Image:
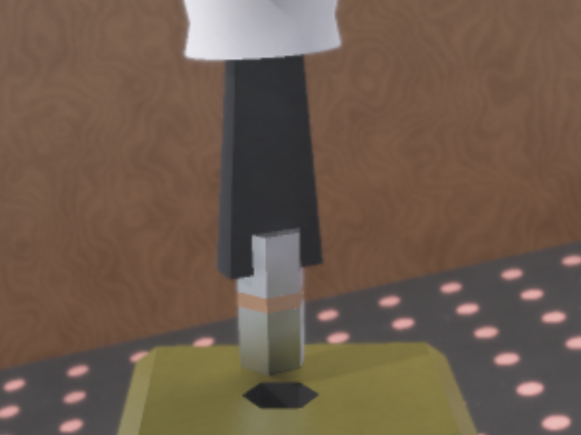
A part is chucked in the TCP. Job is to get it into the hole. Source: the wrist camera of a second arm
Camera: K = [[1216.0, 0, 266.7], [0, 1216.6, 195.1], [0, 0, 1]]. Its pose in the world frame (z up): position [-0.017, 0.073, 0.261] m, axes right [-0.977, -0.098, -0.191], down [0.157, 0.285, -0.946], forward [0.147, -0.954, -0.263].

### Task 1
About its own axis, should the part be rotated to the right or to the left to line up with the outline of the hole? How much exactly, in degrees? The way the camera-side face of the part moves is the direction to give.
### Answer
Left, 23 degrees

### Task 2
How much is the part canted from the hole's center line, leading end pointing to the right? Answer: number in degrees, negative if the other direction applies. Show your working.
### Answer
Leading end at (272, 361)
20 mm back along its center line: (265, 95)
If it were straight, that would be at (269, 93)
The difference has a component of 4.3 px to the left
At about 14.34 px/mm, that's 4.3 / 14.34 = 0.3 mm
Its rear end leans asin(0.3 / 20) = 1° that way, so its leading end points to the right
So: +1

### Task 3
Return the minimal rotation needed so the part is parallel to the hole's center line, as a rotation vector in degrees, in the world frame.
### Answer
[2, -1, 0]

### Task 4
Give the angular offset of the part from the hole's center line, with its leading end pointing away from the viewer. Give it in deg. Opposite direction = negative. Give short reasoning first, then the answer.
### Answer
If it were straight, the part would be seen about 69° from end-on
It's seen about 66° from end-on
Its rear end leans 69 - 66 = 3° toward the viewer, so its leading end points away from the viewer
So: +3

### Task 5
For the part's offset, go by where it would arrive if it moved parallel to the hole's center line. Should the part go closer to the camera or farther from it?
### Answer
Closer

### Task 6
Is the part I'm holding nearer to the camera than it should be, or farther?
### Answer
It's farther than it should be.

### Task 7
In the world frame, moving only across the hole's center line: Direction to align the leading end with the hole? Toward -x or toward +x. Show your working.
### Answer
Move to the right ≈ 0.5 mm, along [-0.98, -0.09, -0.18]
Move away from the viewer ≈ -3.1 mm, along [0.10, -0.99, -0.03]
x: 0.5 × -0.98 + -3.1 × 0.1 = -0.8 mm
So: -x

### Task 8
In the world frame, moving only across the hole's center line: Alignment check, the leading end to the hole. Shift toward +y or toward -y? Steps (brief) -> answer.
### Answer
Move to the right ≈ 0.5 mm, along [-0.98, -0.09, -0.18]
Move away from the viewer ≈ -3.1 mm, along [0.10, -0.99, -0.03]
y: 0.5 × -0.09 + -3.1 × -0.99 = 3.0 mm
So: +y

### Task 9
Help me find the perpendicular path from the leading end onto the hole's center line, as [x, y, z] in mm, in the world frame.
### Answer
[-0.8, 3.1, 0.0]

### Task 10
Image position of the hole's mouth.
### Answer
(280, 394)

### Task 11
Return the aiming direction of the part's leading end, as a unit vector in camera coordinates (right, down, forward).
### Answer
[0.03, 0.96, 0.28]

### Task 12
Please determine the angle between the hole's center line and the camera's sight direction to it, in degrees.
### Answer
67 degrees

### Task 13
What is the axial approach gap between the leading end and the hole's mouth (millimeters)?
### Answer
1.3 mm

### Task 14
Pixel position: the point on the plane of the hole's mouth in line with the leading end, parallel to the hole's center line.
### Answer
(272, 378)
